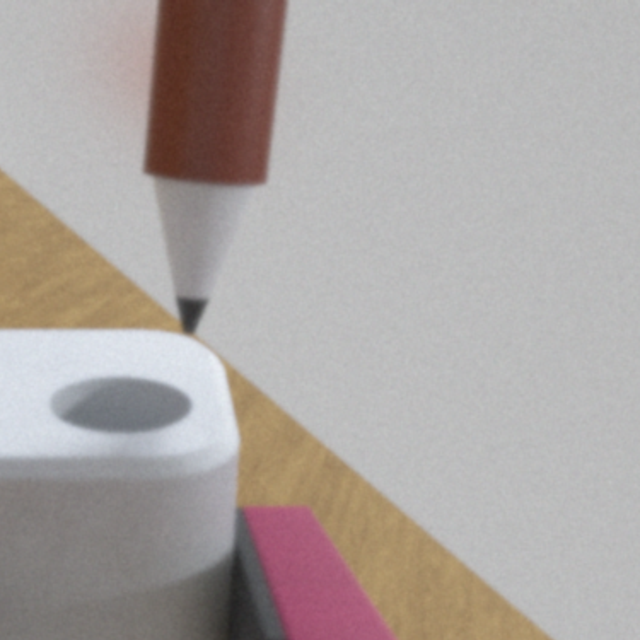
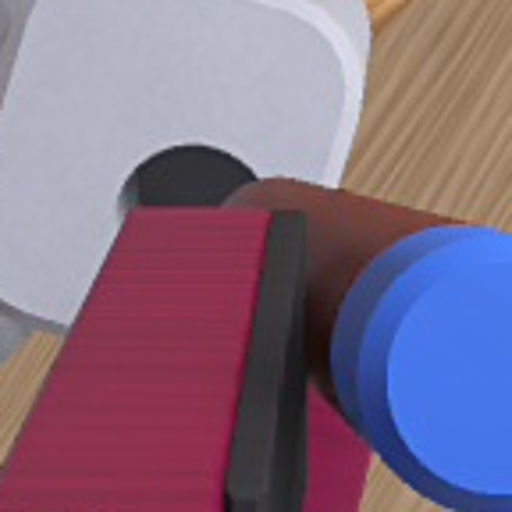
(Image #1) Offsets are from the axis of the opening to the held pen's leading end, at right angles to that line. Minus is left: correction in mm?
-5.9 mm
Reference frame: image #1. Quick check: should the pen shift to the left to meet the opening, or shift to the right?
It should shift to the left.
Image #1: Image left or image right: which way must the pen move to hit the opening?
Image left
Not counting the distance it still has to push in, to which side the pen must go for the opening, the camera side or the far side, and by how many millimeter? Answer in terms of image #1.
To the camera side, 1.7 mm.
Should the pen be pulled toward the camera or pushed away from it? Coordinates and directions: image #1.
pulled
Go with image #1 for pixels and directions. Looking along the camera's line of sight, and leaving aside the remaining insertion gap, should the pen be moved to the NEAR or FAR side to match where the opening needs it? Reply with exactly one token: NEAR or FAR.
NEAR
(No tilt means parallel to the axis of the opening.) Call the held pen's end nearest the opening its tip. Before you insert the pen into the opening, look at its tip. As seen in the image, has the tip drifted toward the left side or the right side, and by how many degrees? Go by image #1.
The left side, 4 degrees
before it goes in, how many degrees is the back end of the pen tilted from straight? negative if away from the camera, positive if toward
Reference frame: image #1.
-9°
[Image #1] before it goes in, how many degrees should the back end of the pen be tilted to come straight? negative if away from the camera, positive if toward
+9°
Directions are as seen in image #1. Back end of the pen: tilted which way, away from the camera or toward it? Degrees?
Away from the camera, 9°
